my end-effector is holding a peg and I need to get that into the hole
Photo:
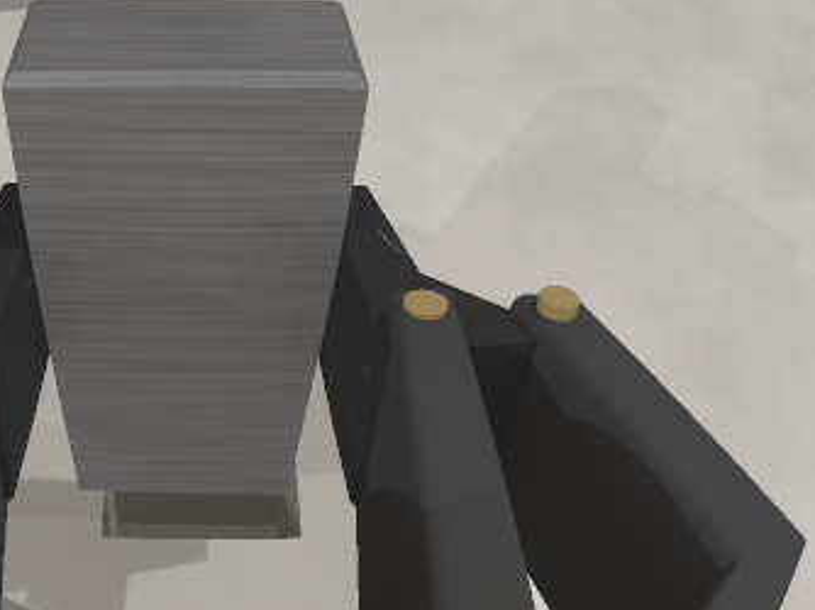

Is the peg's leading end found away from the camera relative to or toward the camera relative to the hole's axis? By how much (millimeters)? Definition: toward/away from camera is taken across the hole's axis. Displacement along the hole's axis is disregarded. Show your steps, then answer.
Lower end at (183, 453), hole at (201, 493)
Gap along the axis ≈ 24.4 mm
Pushed straight in, it lands at (182, 508)
Its miss has a component of 14.9 px toward the camera
Scale that way ≈ 4.07 px/mm
Offset = 14.9 / 4.07 = 3.7 mm
So: toward, 3.7 mm
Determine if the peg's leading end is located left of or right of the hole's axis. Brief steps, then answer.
Lower end at (183, 453), hole at (201, 493)
Gap along the axis ≈ 24.4 mm
Pushed straight in, it lands at (182, 508)
Its miss has a component of 18.3 px left
Scale that way ≈ 4.66 px/mm
Offset = 18.3 / 4.66 = 3.9 mm
So: left
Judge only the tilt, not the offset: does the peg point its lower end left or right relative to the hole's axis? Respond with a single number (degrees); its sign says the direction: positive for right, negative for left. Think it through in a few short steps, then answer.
Lower end at (183, 453)
50 mm back along its center line: (185, 280)
If it were straight, that would be at (186, 280)
The difference has a component of 1.7 px left
At about 7.07 px/mm, that's 1.7 / 7.07 = 0.2 mm
Its top leans asin(0.2 / 50) = 0° that way
So: 0
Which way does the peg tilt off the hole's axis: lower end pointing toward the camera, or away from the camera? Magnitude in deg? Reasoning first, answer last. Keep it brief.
Lower end at (183, 453)
50 mm back along its center line: (185, 280)
If it were straight, that would be at (186, 280)
The difference has a component of 0.0 px toward the camera
At about 5.27 px/mm, that's 0.0 / 5.27 = 0.0 mm
Its top leans asin(0.0 / 50) = 0° that way
So: 0°
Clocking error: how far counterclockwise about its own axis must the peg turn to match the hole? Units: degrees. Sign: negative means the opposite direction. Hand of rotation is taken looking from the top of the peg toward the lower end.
0
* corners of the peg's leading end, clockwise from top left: (93, 417), (274, 419), (279, 489), (87, 487)
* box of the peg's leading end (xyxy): [87, 417, 279, 489]
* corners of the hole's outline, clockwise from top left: (108, 448), (294, 449), (301, 538), (101, 537)
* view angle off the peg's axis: 29°
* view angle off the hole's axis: 26°
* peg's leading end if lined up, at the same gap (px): (205, 438)
